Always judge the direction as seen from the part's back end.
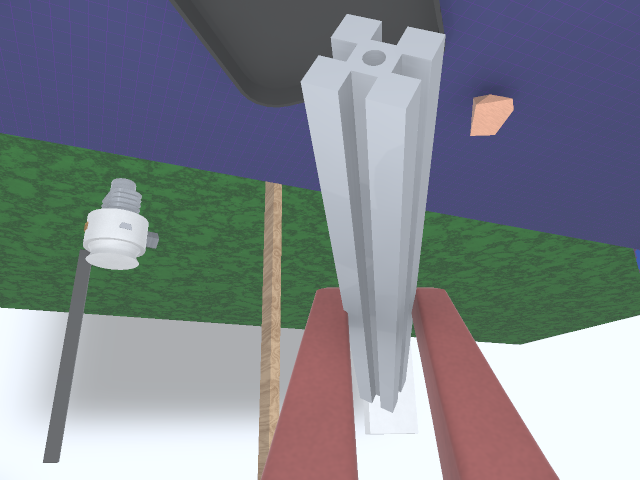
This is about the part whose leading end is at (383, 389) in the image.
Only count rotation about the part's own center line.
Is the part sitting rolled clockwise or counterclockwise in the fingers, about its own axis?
clockwise
